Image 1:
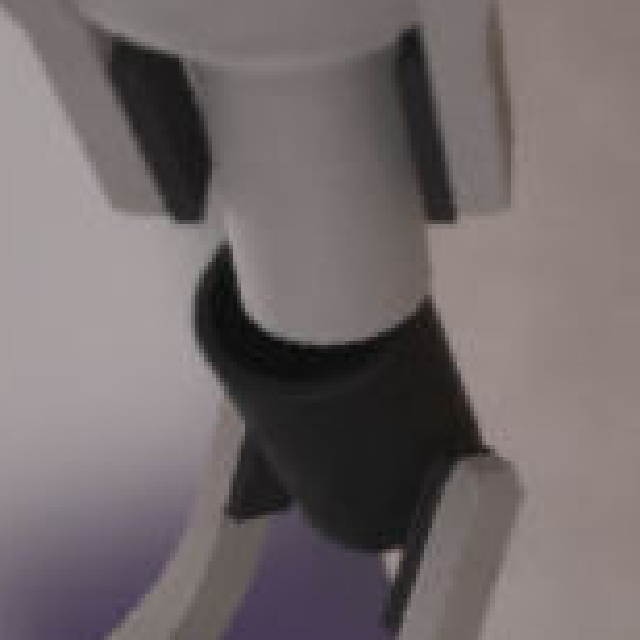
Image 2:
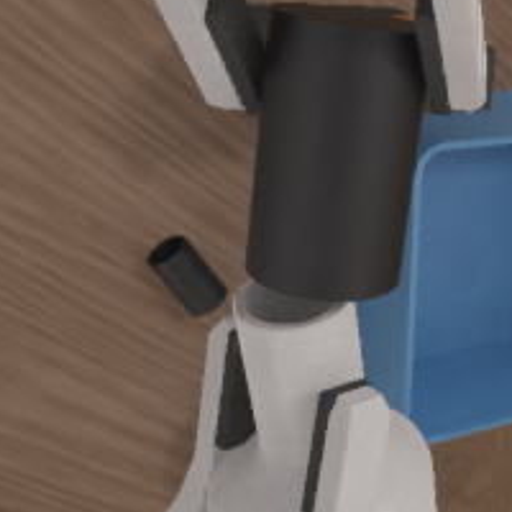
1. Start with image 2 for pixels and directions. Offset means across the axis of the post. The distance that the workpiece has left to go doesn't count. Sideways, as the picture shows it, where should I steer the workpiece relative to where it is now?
Further left
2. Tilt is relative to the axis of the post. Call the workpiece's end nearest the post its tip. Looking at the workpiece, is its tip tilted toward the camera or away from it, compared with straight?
toward
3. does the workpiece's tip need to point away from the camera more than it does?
yes
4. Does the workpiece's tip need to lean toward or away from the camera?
It needs to lean away from the camera.
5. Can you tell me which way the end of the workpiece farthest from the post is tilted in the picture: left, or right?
Right
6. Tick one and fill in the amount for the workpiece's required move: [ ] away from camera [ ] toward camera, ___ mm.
Away from camera, 1.1 mm
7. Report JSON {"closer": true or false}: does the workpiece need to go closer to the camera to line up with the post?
{"closer": false}
